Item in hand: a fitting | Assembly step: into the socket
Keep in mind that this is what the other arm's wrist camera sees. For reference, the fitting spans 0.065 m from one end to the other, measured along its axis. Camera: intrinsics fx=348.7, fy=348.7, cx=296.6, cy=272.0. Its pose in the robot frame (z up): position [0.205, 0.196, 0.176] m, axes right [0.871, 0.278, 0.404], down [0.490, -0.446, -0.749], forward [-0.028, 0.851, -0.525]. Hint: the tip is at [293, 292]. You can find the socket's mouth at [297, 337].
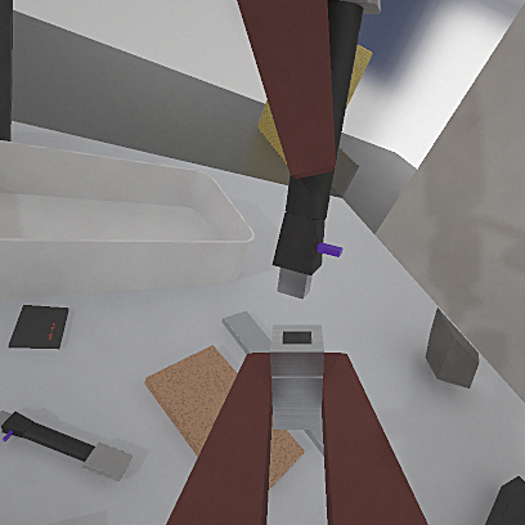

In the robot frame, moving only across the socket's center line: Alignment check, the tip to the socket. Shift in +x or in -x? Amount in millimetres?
+x, 0.3 mm
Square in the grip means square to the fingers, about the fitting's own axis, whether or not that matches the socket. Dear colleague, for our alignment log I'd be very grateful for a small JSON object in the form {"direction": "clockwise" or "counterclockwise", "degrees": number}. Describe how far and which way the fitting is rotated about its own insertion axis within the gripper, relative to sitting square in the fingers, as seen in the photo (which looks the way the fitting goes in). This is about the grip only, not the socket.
{"direction": "clockwise", "degrees": 21}
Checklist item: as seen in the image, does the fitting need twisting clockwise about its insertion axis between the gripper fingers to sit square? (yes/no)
No
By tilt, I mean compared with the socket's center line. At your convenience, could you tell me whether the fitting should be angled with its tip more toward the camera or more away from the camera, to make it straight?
Away
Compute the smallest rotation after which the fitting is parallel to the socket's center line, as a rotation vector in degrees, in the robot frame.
[7, -6, 3]
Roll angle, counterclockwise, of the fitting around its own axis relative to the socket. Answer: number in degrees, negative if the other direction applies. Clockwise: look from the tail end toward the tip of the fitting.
-21
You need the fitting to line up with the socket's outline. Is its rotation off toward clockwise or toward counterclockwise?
It's off toward clockwise.
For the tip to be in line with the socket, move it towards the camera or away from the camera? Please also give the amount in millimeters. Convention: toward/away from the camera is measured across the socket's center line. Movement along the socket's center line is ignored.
Away, 1.2 mm
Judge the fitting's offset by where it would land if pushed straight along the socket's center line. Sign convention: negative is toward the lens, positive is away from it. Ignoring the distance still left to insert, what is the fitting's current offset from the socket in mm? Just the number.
-1.2
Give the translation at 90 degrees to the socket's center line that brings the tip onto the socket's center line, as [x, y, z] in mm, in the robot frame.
[0.3, 1.4, 0.2]
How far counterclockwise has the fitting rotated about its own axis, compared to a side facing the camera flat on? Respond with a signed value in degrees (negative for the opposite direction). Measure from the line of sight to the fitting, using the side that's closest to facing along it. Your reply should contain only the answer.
-17
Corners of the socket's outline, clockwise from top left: [282, 331], [311, 331], [312, 344], [282, 344]
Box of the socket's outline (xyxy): [282, 331, 312, 344]
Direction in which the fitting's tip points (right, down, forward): [-0.14, 0.92, 0.36]
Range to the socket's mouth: 7.6 cm
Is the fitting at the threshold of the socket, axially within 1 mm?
No
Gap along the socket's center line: 12.0 mm
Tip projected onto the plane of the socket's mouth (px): [293, 340]
